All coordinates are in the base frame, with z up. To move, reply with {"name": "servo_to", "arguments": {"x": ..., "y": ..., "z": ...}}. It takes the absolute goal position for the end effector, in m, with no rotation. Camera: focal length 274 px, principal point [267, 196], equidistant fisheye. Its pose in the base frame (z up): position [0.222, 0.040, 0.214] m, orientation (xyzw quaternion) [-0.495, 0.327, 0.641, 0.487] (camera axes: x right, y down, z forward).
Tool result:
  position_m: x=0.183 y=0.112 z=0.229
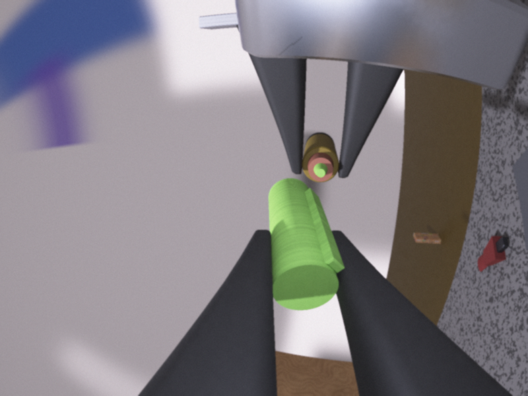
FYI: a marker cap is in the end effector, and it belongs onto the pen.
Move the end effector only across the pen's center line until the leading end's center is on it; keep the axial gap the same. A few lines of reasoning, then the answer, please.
Now at x=0.183 y=0.112 z=0.229
Move by x=0.002 y=0.001 z=-0.012
x: 0.183 + 0.002 = 0.185
y: 0.112 + 0.001 = 0.113
z: 0.229 - 0.012 = 0.217
Final answer: {"name": "servo_to", "arguments": {"x": 0.185, "y": 0.113, "z": 0.217}}
